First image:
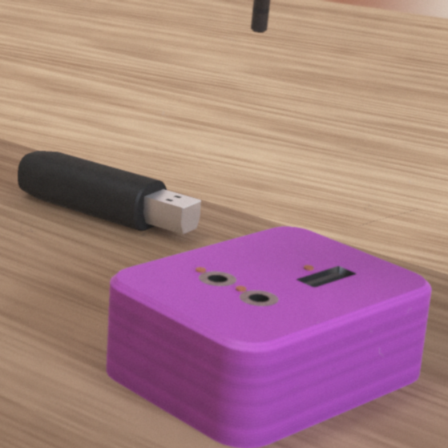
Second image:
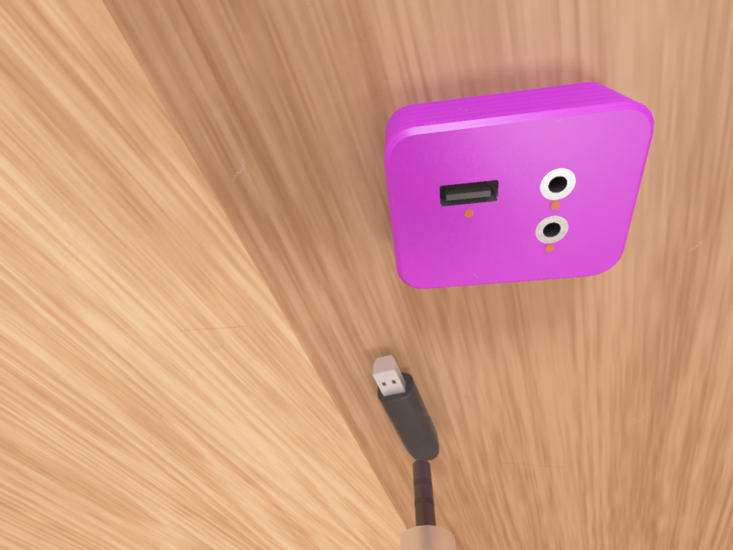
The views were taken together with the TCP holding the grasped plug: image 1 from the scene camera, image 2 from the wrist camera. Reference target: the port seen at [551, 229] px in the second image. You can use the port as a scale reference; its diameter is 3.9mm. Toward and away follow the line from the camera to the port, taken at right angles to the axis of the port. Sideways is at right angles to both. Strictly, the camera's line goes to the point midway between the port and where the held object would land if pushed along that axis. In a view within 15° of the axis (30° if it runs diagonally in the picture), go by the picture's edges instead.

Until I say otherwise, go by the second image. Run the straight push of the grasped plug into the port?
No. Swing the grasped plug's back end 3° away from the camera, pivoting on its leading end. Shift the grasped plug 38.4 mm right and 18.7 mm toward the camera. Then push it straight in.

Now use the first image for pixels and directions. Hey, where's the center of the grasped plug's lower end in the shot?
(258, 31)

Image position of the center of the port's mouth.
(217, 278)

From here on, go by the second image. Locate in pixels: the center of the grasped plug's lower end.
(421, 462)

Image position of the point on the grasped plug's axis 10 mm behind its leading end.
(425, 515)

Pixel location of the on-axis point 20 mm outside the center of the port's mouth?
(585, 282)

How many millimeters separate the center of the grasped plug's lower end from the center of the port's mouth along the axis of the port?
39.2 mm

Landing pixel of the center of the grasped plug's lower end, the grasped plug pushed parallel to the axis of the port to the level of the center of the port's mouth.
(413, 326)

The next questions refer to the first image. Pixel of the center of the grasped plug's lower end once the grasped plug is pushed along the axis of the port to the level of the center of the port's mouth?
(244, 207)

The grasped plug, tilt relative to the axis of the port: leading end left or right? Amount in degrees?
left, 1°

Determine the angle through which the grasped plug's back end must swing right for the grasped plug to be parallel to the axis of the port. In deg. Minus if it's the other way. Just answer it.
-1
